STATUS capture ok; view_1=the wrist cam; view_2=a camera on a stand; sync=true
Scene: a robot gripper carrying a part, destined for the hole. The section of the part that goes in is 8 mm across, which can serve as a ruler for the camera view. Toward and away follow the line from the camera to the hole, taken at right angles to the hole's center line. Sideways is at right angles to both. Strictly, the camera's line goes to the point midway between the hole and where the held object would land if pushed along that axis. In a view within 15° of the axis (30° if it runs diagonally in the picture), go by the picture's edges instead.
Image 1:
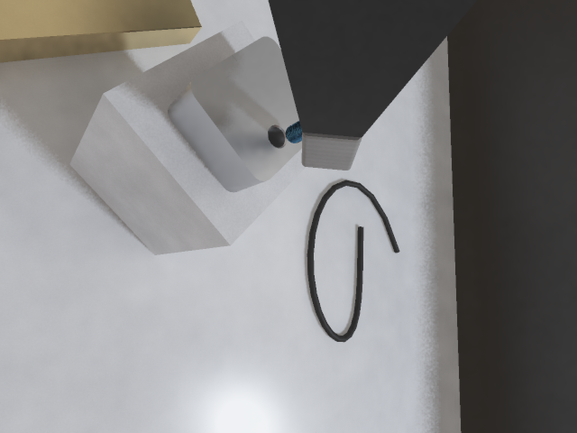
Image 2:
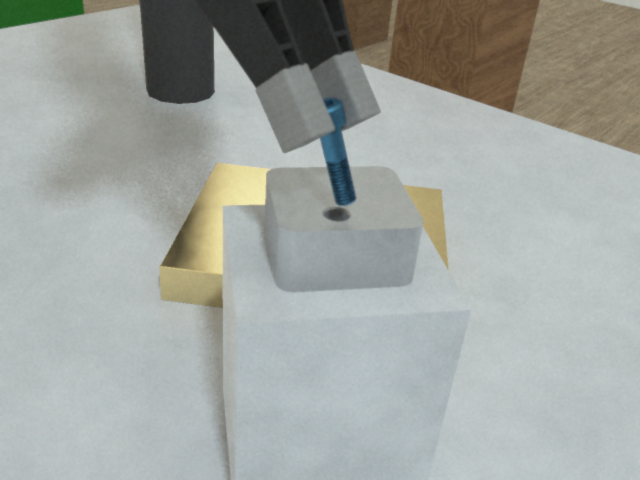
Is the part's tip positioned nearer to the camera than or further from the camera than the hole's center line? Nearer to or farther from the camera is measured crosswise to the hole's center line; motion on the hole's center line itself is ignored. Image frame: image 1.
Further
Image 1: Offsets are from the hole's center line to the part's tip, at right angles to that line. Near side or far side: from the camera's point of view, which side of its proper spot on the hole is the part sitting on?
Far side
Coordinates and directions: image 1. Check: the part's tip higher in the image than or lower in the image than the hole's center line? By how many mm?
2.3 mm lower
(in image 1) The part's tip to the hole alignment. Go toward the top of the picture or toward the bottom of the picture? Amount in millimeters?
2.3 mm up
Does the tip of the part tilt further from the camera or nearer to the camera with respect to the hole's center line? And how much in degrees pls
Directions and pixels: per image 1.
17 deg further
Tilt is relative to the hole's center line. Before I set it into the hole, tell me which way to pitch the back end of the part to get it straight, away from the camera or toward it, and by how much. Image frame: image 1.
Away from the camera by 17°
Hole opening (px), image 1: (277, 136)
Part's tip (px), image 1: (293, 134)
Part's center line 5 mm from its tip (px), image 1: (298, 132)
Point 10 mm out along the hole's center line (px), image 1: (291, 129)
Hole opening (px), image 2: (336, 213)
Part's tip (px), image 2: (345, 200)
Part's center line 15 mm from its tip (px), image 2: (337, 163)
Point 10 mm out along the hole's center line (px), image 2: (339, 189)
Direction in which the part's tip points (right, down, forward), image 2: [0.22, 0.82, 0.52]
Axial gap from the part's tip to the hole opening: 7.1 mm
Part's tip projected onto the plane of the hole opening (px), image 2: (344, 217)
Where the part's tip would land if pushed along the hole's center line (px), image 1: (283, 139)
